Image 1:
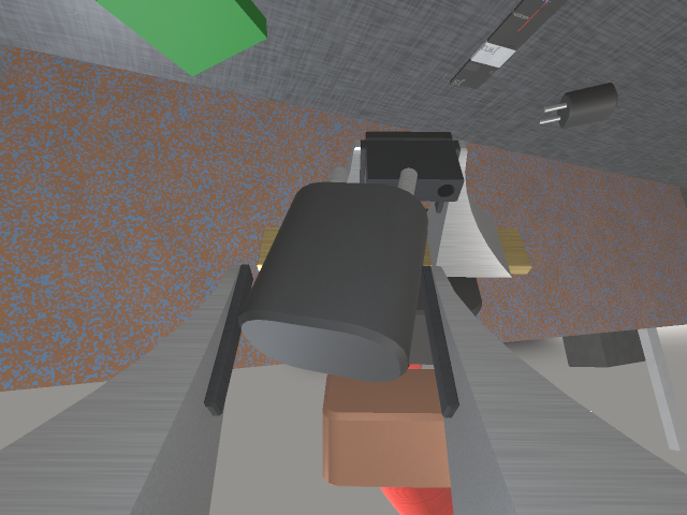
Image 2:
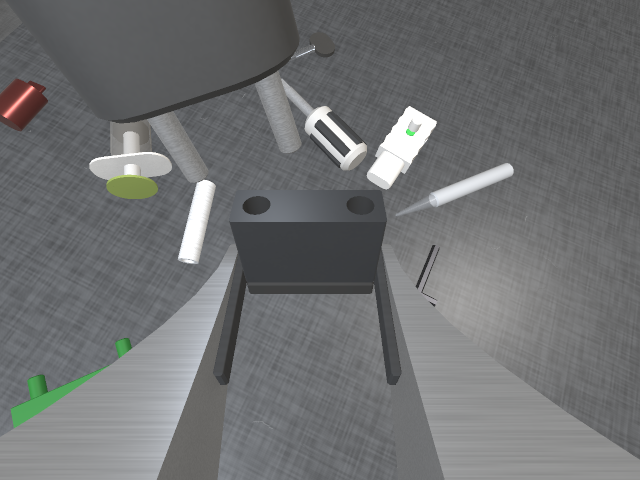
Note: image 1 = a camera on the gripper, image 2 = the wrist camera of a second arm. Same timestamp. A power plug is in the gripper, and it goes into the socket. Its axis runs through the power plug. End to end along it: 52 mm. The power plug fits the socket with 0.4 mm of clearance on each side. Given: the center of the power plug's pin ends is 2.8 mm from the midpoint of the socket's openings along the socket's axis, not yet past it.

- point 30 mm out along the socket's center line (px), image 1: [427, 275]

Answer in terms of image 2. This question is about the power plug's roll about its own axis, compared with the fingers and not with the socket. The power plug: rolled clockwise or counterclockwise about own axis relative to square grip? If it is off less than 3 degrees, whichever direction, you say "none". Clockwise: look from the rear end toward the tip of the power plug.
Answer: counterclockwise
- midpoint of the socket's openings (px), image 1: [413, 190]
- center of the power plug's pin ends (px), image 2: [245, 163]
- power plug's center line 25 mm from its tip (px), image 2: [174, 18]
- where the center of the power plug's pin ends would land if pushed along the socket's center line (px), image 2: [247, 174]
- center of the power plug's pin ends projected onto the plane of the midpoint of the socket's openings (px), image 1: [373, 165]
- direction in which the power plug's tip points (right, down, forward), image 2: [0.24, 0.65, 0.72]
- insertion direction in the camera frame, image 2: [0.00, 0.67, 0.74]
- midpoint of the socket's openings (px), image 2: [308, 205]

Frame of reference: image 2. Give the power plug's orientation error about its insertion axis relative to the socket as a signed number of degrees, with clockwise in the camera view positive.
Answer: -10°
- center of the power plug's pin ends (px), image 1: [374, 172]

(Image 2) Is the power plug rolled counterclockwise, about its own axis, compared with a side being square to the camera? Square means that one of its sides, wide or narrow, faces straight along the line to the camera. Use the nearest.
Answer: no
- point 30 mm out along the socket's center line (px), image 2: [301, 12]

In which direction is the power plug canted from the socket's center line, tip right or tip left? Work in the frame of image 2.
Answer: right

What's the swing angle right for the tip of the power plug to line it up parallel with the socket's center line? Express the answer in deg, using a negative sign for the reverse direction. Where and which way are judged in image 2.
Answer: -13

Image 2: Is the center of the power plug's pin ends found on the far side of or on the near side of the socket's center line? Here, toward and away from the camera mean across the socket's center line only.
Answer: far side

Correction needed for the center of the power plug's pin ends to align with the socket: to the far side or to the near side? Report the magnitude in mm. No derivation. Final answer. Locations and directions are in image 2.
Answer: near side, 11.1 mm
